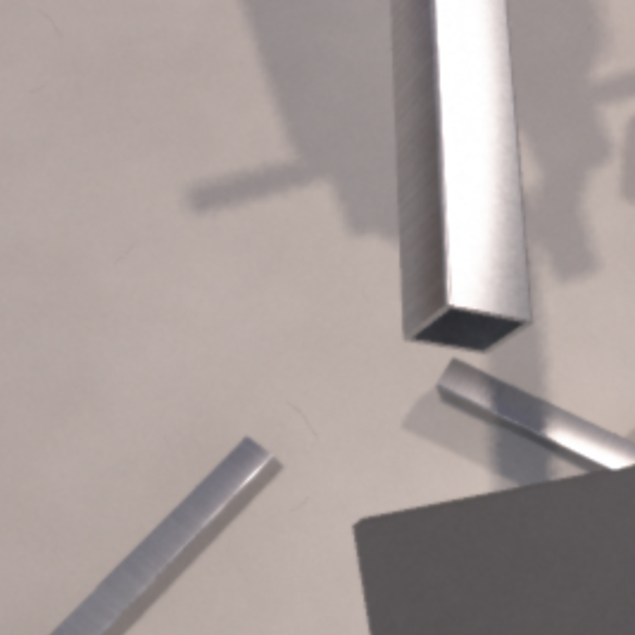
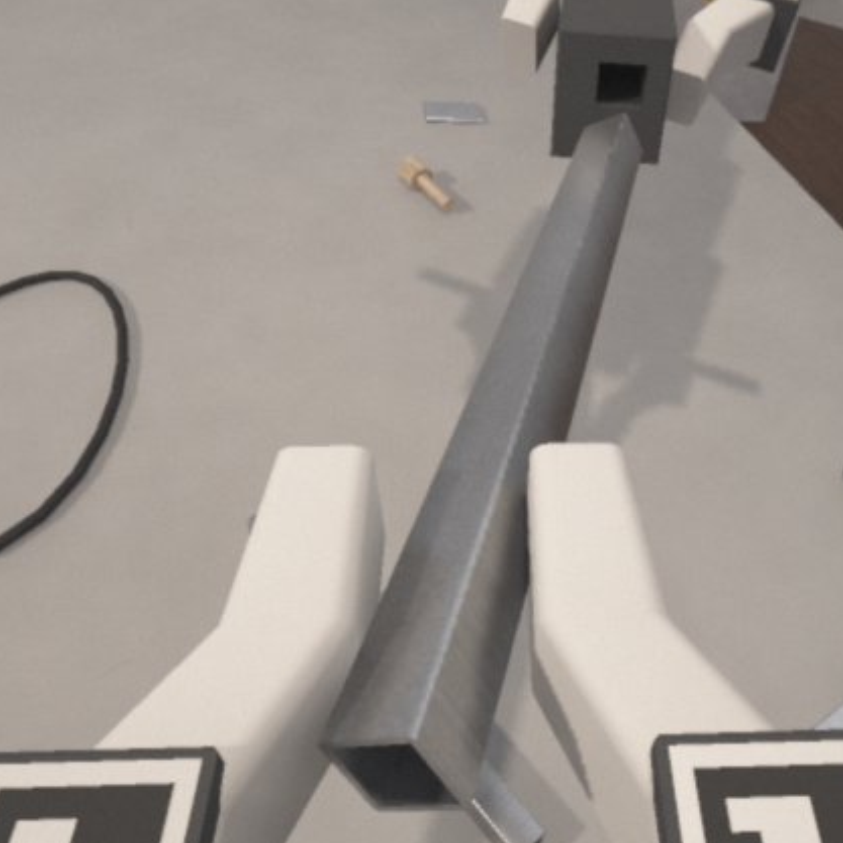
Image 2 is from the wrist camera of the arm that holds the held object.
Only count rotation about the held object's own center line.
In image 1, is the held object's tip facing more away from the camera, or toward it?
toward
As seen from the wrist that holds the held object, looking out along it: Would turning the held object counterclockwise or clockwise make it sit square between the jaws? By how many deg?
clockwise, 28°
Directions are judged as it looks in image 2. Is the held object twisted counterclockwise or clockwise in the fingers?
counterclockwise
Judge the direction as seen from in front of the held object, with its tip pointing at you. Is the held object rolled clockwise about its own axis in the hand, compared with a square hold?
yes
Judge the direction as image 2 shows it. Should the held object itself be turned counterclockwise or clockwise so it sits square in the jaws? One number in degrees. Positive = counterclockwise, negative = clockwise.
-28
